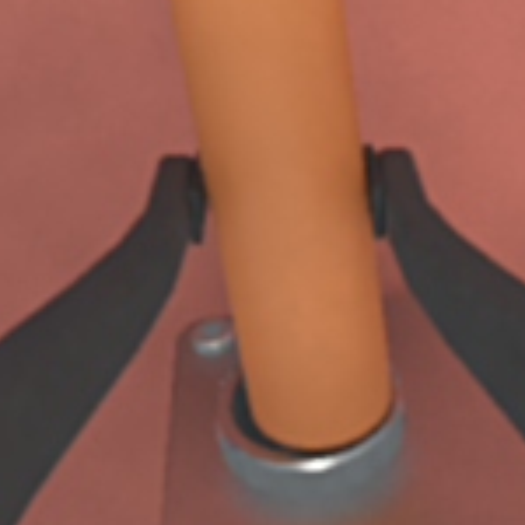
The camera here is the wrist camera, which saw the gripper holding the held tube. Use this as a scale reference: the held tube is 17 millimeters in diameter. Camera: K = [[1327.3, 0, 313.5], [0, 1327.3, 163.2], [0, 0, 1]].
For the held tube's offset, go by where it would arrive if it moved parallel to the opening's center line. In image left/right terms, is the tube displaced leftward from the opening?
No
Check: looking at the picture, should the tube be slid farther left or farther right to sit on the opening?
Farther left
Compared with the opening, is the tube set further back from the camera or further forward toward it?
Further forward
